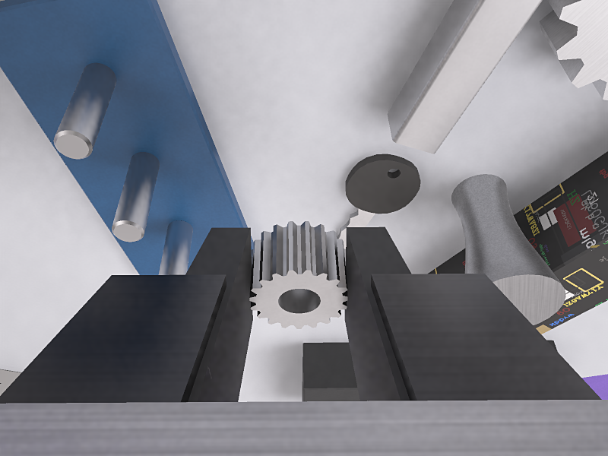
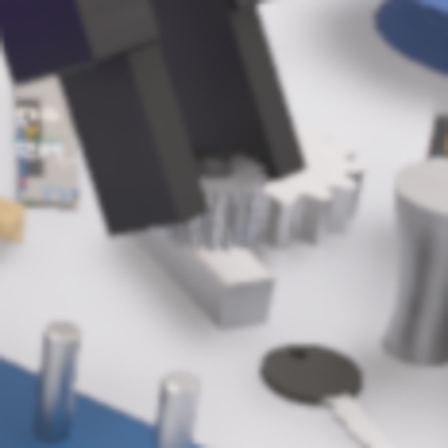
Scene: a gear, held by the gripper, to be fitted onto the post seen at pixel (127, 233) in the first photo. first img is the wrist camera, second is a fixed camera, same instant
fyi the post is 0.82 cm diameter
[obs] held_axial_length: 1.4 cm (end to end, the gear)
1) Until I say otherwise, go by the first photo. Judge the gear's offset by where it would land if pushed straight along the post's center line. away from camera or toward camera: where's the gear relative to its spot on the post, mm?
toward camera, 10.5 mm
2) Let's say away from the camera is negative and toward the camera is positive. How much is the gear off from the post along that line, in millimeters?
+10.5 mm
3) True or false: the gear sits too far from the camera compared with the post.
False
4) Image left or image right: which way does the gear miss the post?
Image right
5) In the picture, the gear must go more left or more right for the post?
More left
